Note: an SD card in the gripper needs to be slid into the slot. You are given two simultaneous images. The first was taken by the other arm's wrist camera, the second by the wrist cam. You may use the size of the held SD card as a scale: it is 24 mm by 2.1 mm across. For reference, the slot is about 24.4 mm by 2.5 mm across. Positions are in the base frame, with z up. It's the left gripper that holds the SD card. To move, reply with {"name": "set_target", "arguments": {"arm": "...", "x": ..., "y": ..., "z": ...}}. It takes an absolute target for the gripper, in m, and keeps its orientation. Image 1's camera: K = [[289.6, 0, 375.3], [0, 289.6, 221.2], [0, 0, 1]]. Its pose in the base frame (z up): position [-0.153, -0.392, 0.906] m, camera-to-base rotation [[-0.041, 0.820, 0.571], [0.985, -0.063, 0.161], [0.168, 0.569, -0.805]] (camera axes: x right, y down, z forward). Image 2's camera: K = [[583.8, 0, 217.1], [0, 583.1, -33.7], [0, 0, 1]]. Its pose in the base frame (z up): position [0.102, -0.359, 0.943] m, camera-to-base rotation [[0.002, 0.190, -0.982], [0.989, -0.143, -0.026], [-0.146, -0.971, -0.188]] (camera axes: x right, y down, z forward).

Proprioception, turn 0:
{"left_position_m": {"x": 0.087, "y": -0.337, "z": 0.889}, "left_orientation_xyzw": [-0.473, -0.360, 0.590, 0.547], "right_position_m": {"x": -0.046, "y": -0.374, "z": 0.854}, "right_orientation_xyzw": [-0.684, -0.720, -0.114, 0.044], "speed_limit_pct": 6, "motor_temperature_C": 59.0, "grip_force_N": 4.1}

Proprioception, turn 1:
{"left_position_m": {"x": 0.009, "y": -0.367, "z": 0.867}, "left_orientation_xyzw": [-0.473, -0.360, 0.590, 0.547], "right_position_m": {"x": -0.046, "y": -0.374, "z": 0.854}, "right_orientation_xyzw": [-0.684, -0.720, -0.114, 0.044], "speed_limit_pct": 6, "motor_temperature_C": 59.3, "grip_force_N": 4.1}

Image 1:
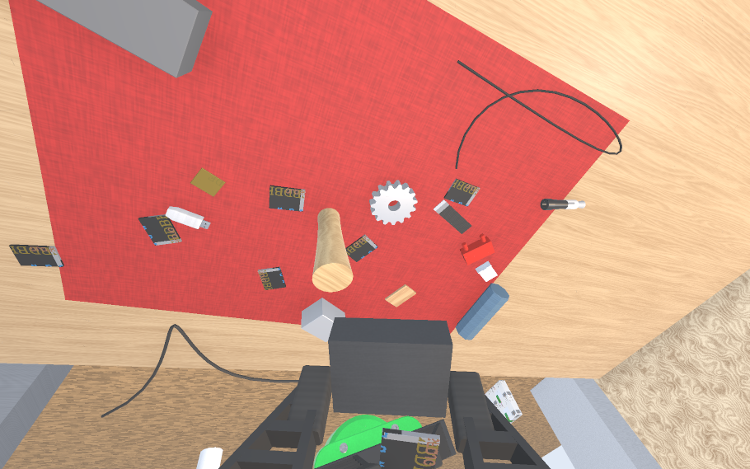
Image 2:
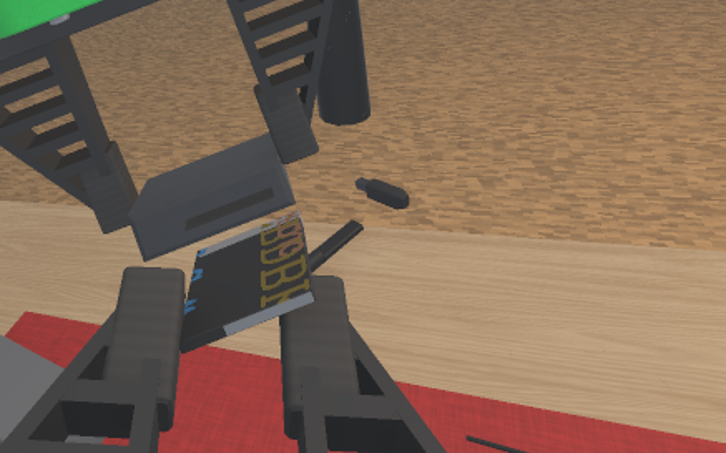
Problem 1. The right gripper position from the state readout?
{"x": -0.046, "y": -0.374, "z": 0.854}

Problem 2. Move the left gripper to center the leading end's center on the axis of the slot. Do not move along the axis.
{"name": "set_target", "arguments": {"arm": "left", "x": 0.009, "y": -0.372, "z": 0.867}}

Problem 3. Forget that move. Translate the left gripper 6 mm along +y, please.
{"name": "set_target", "arguments": {"arm": "left", "x": 0.009, "y": -0.361, "z": 0.867}}
